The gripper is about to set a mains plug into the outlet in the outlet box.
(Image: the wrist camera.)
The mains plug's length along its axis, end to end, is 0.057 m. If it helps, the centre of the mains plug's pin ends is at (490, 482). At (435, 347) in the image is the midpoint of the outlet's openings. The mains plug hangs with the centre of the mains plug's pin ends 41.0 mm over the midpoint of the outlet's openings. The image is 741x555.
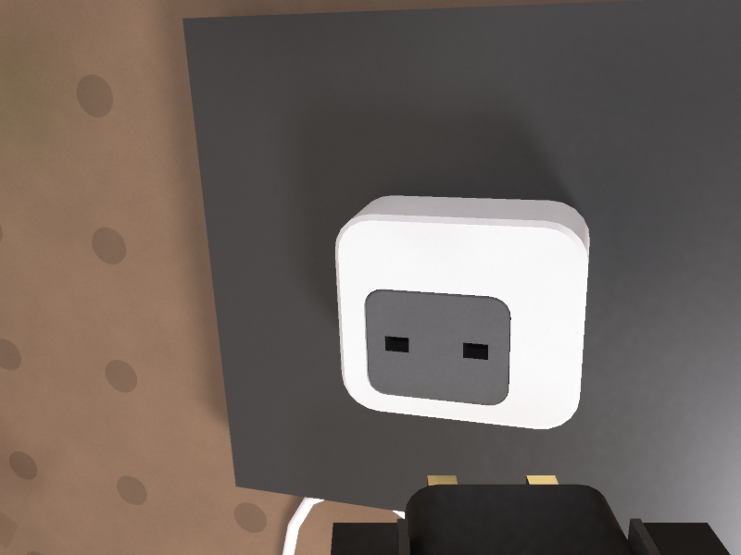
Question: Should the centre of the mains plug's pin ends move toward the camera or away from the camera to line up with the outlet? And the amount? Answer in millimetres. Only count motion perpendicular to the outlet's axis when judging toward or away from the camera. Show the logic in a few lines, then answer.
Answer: Tip at (490, 482), outlet at (435, 347)
Gap along the axis ≈ 41.0 mm
Pushed straight in, it lands at (510, 395)
Its miss has a component of 19.0 px away from the camera
Scale that way ≈ 3.23 px/mm
Offset = 19.0 / 3.23 = 5.9 mm
Answer: 5.9 mm toward

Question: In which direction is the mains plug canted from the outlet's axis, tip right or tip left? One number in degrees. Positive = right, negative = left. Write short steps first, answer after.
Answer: Tip at (490, 482)
20 mm back along its center line: (505, 537)
If it were straight, that would be at (476, 540)
The difference has a component of 26.6 px right
At about 5.2 px/mm, that's 26.6 / 5.2 = 5.1 mm
Its tail end leans asin(5.1 / 20) = 15° that way, so its tip points left
Answer: -15

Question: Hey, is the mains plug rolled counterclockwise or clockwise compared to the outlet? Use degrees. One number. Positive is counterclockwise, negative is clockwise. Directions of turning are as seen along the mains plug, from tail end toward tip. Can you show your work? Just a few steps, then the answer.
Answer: Across its tip, its midline runs from (426, 482) to (553, 482)
Matched to the outlet, that would run from (426, 483) to (553, 480)
So it's rolled about 2° clockwise
Answer: -2

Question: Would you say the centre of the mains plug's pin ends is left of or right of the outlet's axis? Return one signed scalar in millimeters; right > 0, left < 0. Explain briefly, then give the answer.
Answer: Tip at (490, 482), outlet at (435, 347)
Gap along the axis ≈ 41.0 mm
Pushed straight in, it lands at (510, 395)
Its miss has a component of 86.7 px right
Scale that way ≈ 3.7 px/mm
Offset = 86.7 / 3.7 = 23.4 mm
Answer: +23.4

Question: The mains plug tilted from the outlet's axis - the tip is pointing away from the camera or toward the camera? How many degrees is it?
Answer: 8° away

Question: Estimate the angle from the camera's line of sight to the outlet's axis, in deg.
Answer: 27

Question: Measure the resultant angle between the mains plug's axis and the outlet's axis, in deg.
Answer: 17
